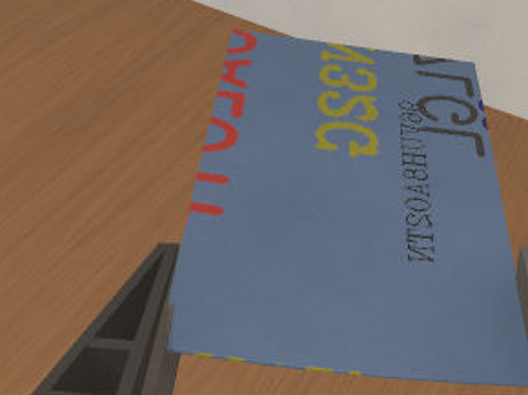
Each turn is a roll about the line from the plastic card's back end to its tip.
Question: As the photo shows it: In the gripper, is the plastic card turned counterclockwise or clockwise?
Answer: clockwise
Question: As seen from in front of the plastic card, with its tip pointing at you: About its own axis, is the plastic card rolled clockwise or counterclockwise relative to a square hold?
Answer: counterclockwise
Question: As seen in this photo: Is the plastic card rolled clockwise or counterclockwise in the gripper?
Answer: clockwise
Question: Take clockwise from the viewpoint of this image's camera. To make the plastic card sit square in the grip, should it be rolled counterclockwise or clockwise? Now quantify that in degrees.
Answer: 9° counterclockwise
